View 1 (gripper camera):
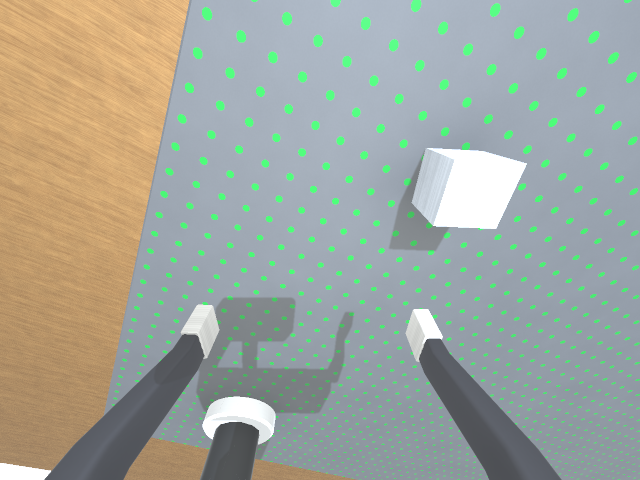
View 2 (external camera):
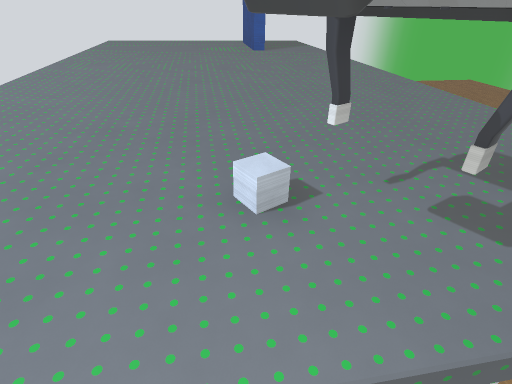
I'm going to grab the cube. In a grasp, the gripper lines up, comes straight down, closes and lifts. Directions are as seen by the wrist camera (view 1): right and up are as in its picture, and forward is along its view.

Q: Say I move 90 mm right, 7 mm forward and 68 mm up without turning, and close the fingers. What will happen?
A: It's held firmly, and lifts cleanly.

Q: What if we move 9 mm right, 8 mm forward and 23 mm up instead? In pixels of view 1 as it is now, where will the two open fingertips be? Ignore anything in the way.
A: (240, 271) and (420, 275)

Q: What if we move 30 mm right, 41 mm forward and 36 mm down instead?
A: (285, 350) and (429, 353)

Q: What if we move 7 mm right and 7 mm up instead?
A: (230, 305) and (422, 308)
